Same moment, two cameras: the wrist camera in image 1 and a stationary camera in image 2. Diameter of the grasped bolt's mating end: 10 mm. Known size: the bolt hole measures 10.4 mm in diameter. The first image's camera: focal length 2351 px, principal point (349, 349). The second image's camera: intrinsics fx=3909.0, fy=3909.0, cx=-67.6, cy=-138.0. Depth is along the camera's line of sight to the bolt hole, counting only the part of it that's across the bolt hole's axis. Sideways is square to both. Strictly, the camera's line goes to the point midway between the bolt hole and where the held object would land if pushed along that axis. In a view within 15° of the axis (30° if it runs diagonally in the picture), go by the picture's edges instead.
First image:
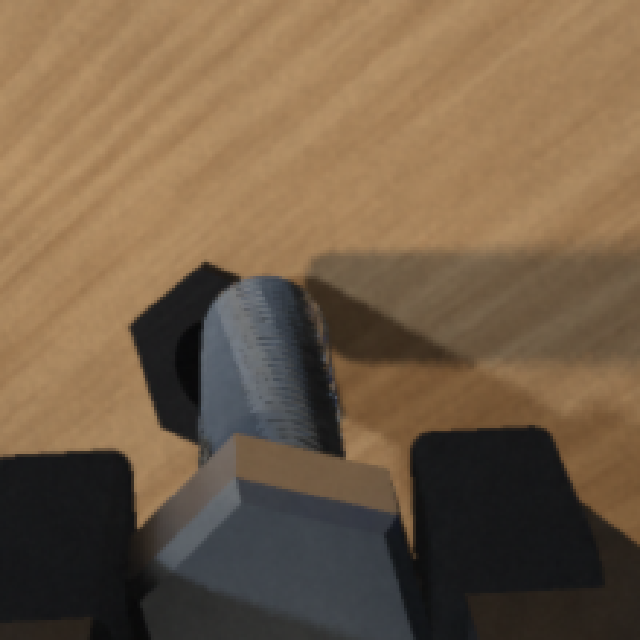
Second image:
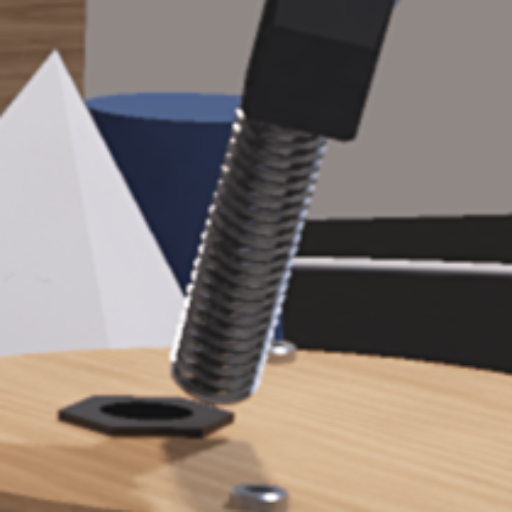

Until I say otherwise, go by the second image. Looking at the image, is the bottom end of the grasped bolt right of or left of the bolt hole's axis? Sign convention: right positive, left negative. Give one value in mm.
7

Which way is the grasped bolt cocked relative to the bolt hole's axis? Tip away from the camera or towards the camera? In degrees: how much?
Away, 28 degrees

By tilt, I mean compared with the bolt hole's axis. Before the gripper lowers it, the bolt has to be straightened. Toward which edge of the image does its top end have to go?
Left

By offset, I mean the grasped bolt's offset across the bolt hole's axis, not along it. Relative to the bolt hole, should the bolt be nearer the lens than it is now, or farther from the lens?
Farther

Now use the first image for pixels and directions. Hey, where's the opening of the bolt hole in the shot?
(229, 373)

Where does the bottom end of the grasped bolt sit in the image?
(264, 333)

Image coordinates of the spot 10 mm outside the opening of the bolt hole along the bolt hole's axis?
(174, 431)

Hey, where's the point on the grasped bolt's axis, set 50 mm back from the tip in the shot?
(277, 562)

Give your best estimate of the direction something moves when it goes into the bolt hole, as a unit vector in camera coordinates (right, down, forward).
[0.40, -0.45, 0.80]

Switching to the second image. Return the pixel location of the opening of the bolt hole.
(146, 411)

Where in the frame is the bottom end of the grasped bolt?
(212, 378)

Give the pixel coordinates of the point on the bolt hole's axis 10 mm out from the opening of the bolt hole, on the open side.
(149, 320)

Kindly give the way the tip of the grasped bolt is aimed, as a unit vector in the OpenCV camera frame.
[-0.17, 0.83, 0.52]

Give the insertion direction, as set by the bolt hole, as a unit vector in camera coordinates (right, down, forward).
[-0.03, 1.00, 0.06]

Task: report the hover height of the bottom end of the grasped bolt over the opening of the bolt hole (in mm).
5 mm

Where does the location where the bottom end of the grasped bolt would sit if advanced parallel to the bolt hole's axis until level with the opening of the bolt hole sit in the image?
(210, 426)

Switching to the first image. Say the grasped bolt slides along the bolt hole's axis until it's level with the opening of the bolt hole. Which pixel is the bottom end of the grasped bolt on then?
(292, 305)
